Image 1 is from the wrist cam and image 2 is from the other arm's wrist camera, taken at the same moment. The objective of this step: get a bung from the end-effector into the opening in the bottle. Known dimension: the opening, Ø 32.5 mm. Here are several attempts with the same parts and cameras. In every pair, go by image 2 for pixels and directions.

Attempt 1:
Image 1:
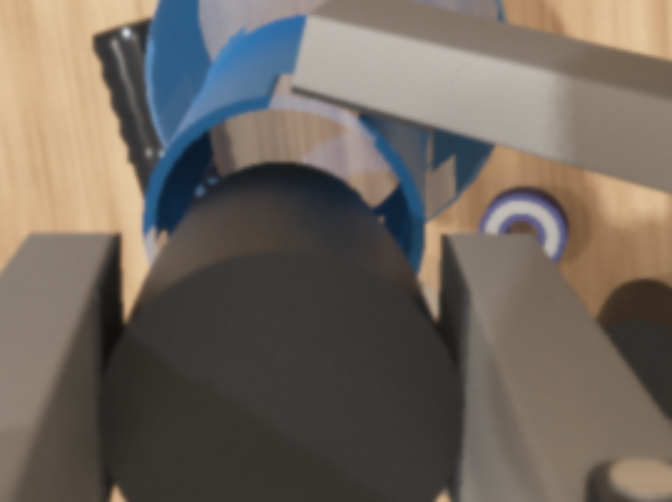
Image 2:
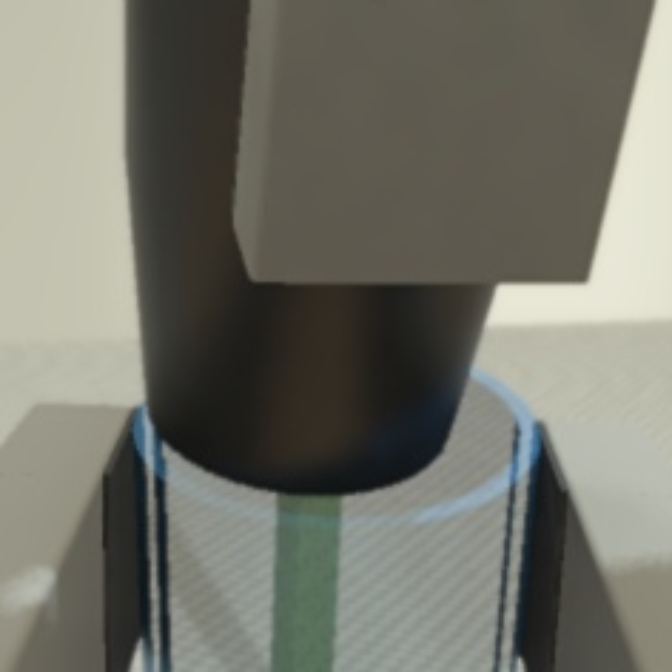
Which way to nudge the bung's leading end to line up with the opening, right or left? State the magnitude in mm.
3 mm right
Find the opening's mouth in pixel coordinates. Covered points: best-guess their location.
(336, 422)

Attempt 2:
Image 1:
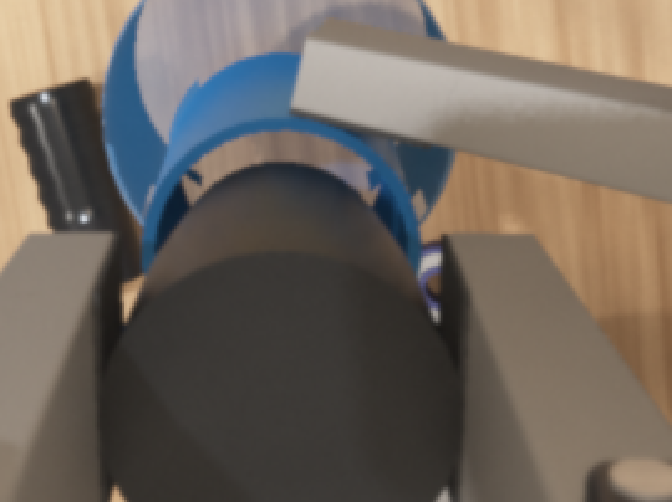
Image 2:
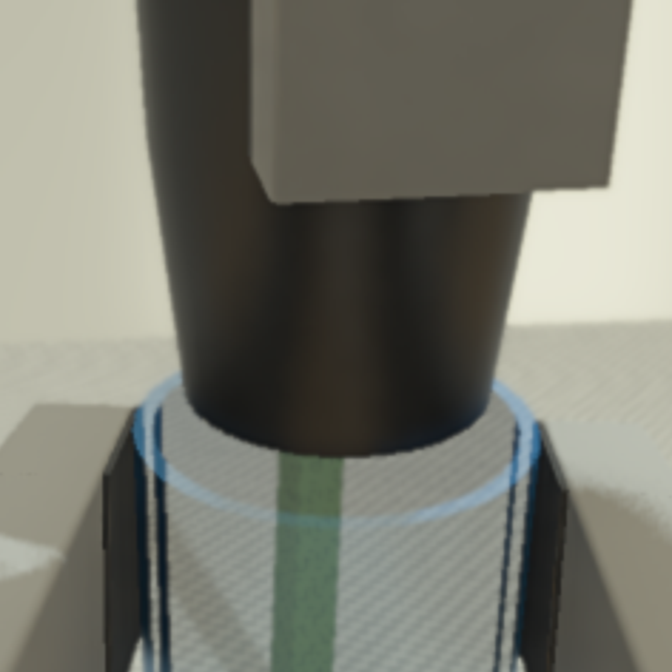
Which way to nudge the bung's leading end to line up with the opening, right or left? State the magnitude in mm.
0 mm
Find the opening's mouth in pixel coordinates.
(336, 422)

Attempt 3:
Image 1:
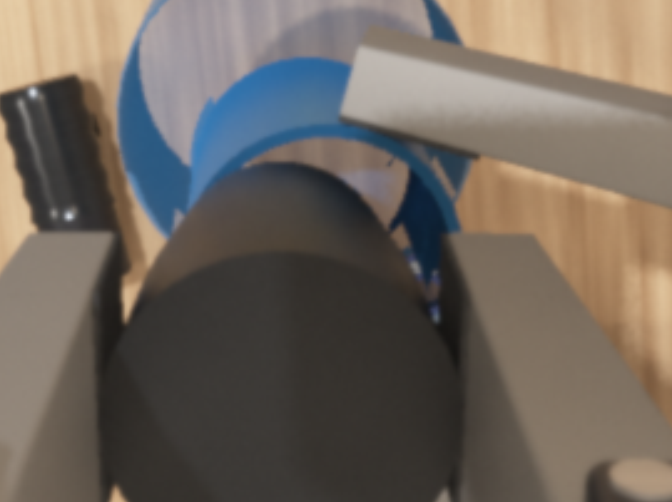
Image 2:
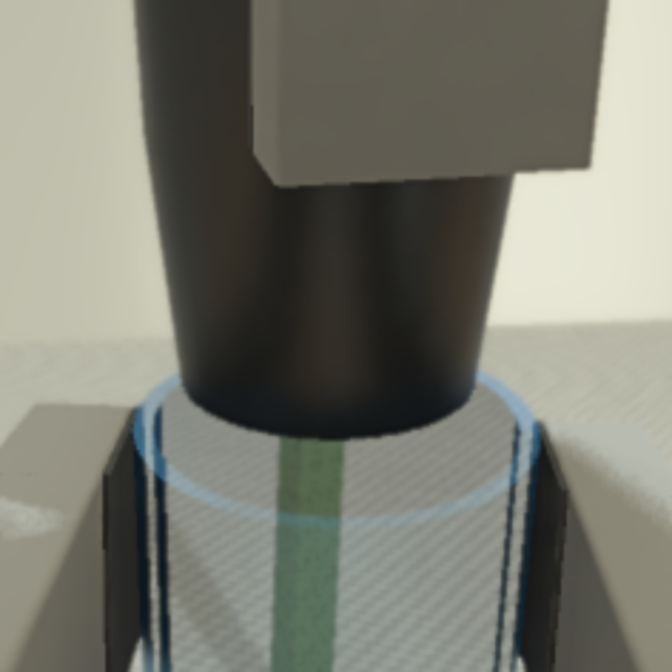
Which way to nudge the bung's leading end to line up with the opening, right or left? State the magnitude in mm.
1 mm right
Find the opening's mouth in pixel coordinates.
(336, 422)

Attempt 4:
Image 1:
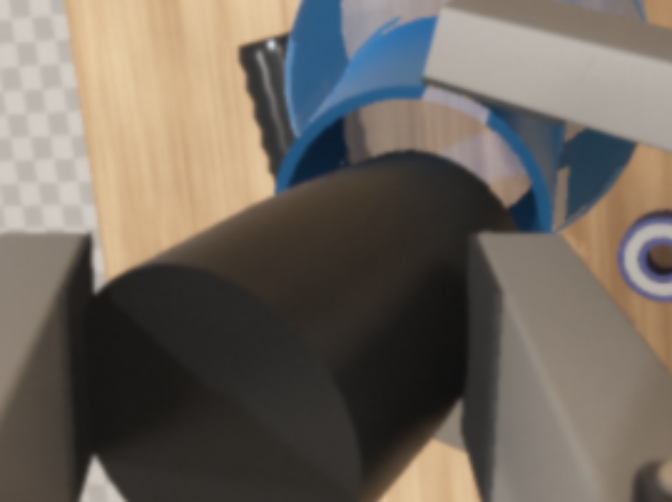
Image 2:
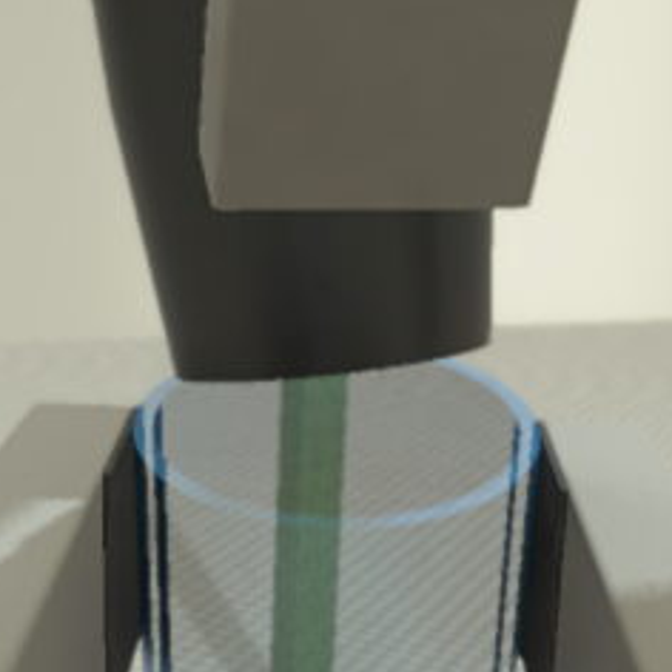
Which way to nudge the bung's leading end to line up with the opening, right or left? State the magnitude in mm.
0 mm
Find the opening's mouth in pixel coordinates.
(336, 422)
